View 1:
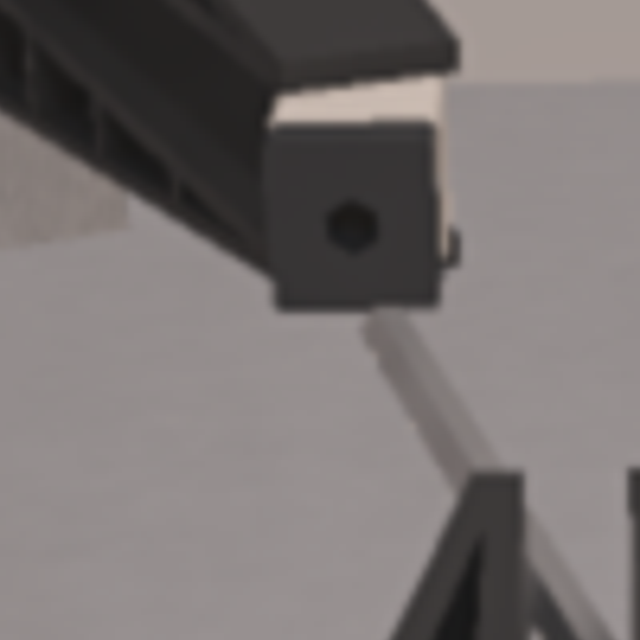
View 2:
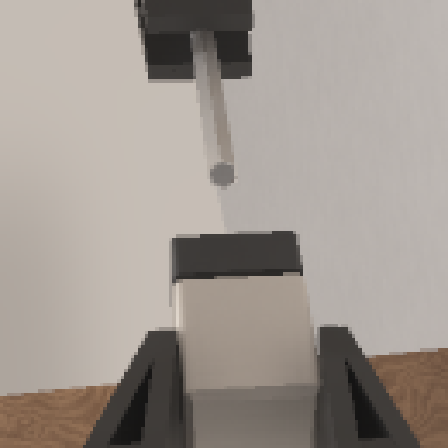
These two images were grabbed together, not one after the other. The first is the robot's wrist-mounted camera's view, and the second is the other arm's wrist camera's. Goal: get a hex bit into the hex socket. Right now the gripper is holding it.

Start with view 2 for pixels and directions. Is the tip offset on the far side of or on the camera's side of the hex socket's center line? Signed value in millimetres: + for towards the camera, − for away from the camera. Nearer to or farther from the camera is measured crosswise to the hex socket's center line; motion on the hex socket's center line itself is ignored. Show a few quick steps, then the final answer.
View 2: tip at [222, 174], hex socket at [233, 277]
View 1: tip at [385, 329], hex socket at [352, 228]
Let g be the gap along the axis, d the offset away from view 2's camera, and s the offset to the right in view 2
s ≈ 0.3 mm
In view 2 it looks 13.2 mm out along the axis: 0.71 g - 0.7 d = 13.2
In view 1 it looks 4.0 mm across the axis (right is positive): 0.99 d + 0.15 s = 4.0
Solving: g = 22.5 mm, d = 4.0 mm
Answer: -4.0
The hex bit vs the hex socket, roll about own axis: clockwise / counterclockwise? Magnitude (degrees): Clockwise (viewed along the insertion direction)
Hard to tell from this view: somewhere between 5° clockwise and 25° counterclockwise. A closer look or another angle would help.
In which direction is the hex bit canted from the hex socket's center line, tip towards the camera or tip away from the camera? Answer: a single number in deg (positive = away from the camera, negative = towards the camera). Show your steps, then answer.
Tip at [222, 174]
30 mm back along its center line: [209, 83]
If it were straight, that would be at [204, 34]
The difference has a component of 44.8 px away from the camera
At about 5.72 px/mm, that's 44.8 / 5.72 = 7.8 mm
Its back end leans asin(7.8 / 30) = 15° that way, so its tip points towards the camera
Answer: -15
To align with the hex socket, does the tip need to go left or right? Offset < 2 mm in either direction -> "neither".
neither
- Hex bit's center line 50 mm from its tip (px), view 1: [565, 621]
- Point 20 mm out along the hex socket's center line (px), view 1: [334, 310]
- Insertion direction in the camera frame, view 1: [-0.03, -0.43, 0.90]
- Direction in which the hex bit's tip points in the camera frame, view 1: [-0.29, -0.42, 0.86]
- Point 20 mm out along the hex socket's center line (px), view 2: [219, 164]
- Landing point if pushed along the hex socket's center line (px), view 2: [238, 300]
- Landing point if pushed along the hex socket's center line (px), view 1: [400, 235]
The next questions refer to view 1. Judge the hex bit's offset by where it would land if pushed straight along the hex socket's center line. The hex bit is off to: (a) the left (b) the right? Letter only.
b
